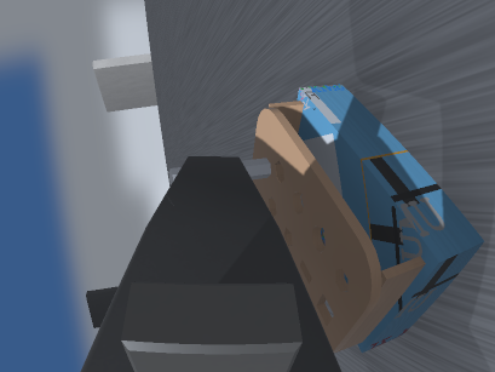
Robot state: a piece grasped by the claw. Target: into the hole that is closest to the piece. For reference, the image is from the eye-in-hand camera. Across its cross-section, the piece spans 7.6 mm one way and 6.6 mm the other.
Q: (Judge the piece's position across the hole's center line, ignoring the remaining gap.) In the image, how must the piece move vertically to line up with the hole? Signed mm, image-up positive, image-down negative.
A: -2 mm
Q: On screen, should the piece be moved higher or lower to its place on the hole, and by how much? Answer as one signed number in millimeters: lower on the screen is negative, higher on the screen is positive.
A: -2 mm
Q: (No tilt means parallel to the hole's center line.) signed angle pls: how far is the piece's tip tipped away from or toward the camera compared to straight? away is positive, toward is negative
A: +4°
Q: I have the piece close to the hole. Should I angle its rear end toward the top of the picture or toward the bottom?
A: Bottom
